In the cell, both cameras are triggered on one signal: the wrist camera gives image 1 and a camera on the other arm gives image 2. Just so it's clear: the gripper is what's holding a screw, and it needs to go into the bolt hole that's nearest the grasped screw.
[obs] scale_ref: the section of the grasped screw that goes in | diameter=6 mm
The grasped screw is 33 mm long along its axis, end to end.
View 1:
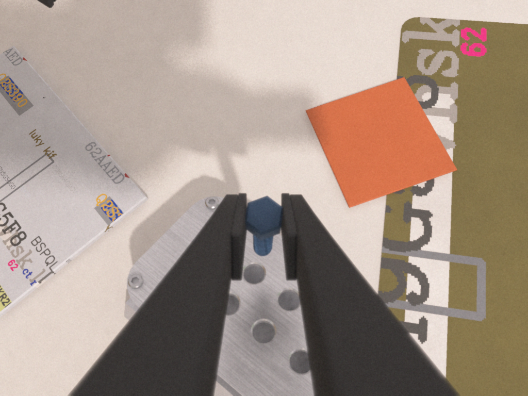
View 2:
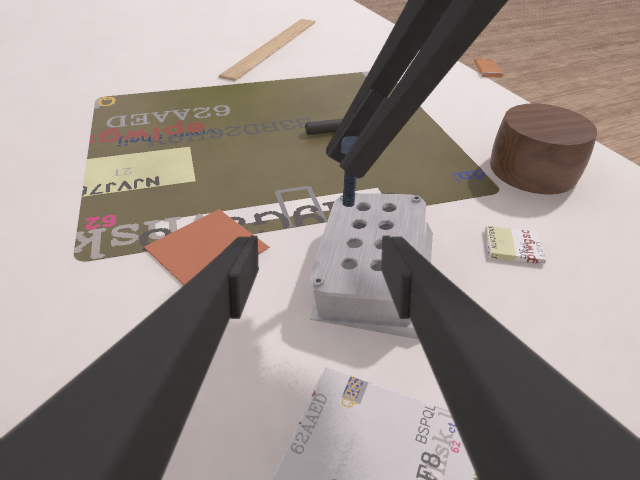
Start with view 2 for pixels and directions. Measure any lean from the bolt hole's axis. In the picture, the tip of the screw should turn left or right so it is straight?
right

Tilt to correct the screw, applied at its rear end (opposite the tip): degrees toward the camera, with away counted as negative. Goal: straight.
5°

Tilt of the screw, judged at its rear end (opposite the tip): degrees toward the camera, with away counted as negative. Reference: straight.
-5°

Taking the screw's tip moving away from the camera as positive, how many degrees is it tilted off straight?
-5°

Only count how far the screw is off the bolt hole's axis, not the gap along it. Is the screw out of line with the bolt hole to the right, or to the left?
left

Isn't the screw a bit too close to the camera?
No
